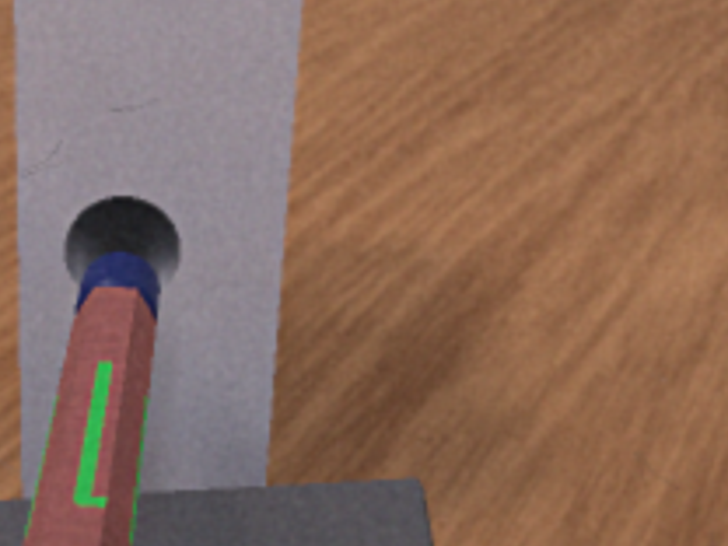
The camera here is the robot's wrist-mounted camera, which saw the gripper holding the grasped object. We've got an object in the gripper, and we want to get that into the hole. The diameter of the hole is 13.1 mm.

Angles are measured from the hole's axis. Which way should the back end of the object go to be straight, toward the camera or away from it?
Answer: Toward the camera, by 2°.
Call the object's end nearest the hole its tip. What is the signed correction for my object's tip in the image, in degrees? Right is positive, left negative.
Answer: -3°
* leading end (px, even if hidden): (121, 285)
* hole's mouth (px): (122, 252)
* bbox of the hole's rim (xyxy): [64, 196, 180, 305]
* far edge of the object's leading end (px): (120, 312)
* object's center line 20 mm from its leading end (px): (106, 372)
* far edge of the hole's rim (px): (120, 306)
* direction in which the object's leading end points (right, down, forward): [0.11, -0.51, 0.85]
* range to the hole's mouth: 16.5 cm
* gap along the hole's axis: 9.6 mm
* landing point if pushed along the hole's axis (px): (122, 253)
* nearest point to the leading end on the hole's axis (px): (121, 284)
